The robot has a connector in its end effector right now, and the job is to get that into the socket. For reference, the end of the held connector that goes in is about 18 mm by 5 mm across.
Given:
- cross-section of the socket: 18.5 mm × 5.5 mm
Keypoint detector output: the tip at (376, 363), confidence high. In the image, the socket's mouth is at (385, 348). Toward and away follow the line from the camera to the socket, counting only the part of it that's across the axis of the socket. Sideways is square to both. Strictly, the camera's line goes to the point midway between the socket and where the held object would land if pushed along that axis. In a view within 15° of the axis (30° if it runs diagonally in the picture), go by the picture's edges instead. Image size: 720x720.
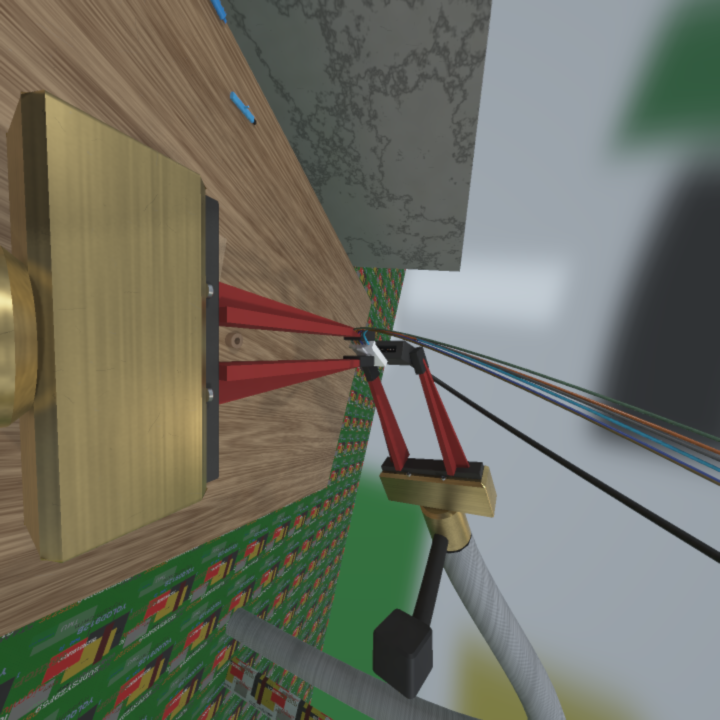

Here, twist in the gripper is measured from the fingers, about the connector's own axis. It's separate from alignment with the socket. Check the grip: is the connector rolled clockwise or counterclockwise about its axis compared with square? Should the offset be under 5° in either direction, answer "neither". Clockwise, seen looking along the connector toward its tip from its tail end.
neither
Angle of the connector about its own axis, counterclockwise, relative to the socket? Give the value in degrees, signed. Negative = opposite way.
-0.9
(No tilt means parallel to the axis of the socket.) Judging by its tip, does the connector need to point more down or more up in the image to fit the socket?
up
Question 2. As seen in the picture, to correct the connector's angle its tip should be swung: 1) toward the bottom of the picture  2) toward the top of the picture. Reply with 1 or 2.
2
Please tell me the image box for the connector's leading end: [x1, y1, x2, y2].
[365, 359, 387, 366]
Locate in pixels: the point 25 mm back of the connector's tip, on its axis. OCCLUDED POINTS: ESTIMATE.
(362, 345)
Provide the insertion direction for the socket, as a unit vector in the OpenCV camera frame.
[0.51, 0.19, 0.84]
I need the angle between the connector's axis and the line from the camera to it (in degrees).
39.3°
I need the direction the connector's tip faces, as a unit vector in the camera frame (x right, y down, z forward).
[0.43, 0.49, 0.76]
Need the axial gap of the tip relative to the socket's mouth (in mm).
1.5 mm
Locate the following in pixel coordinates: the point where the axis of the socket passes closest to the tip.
(384, 348)
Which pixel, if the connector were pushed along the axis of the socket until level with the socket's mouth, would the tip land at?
(377, 363)
